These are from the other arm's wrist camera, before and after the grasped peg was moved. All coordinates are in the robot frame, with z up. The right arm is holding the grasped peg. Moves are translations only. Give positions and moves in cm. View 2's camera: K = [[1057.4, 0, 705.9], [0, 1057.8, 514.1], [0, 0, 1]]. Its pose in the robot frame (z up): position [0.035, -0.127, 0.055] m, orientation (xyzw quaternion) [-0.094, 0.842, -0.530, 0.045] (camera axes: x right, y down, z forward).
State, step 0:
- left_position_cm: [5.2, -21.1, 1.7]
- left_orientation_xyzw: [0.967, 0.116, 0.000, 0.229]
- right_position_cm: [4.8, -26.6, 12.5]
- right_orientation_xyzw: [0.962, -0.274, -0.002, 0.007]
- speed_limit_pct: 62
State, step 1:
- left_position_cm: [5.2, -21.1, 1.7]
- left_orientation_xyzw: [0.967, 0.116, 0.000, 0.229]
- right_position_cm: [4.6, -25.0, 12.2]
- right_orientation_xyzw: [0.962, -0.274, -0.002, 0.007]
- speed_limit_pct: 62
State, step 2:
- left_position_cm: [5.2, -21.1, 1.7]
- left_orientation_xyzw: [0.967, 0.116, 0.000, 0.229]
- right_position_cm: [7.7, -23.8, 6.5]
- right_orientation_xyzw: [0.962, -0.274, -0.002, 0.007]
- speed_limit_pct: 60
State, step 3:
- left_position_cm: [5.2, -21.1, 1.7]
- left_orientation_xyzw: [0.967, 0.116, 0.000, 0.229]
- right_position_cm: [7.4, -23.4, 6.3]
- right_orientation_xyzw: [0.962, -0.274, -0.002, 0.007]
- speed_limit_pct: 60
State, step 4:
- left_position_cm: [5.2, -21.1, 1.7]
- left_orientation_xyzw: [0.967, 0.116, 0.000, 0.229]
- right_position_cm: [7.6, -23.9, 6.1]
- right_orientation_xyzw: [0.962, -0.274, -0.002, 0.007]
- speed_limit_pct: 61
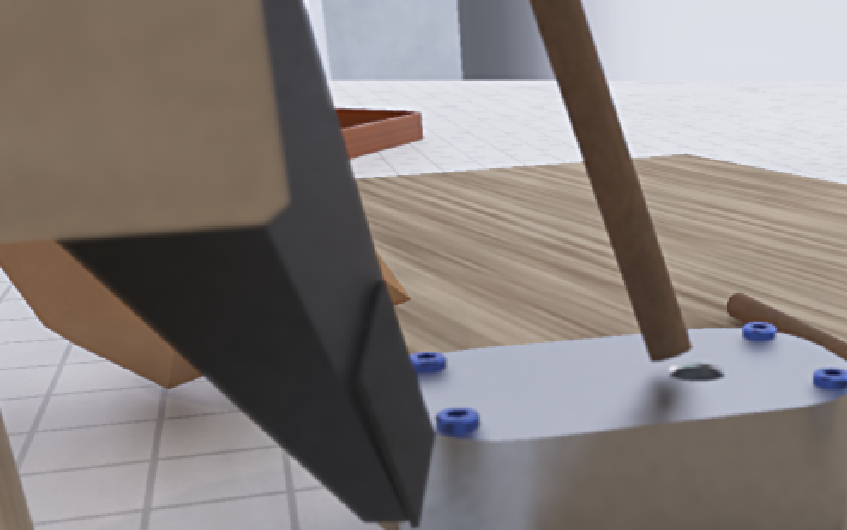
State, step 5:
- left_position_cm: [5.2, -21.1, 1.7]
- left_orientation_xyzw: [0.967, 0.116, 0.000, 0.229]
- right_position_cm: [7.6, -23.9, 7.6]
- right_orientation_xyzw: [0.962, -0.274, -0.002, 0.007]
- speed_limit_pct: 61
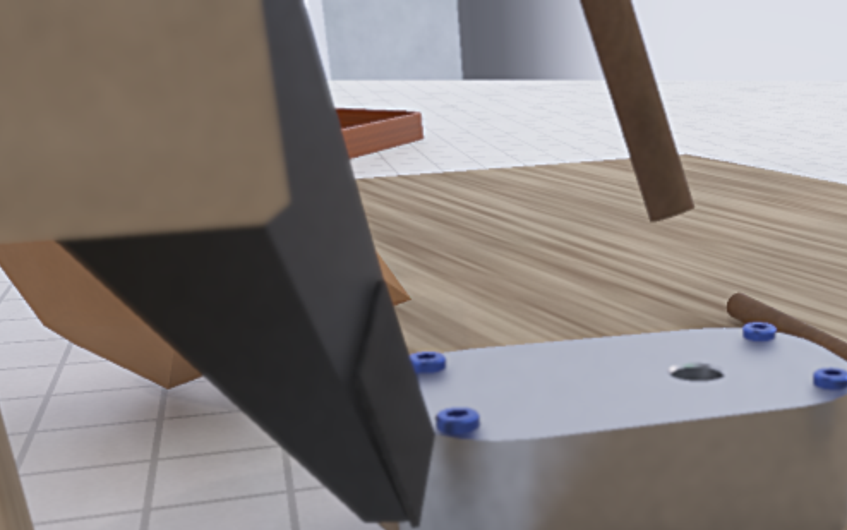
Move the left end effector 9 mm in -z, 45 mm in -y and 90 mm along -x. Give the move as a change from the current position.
[-9.0, -4.5, -0.9]
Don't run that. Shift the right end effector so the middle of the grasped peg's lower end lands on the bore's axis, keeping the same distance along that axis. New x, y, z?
[7.3, -23.9, 7.6]
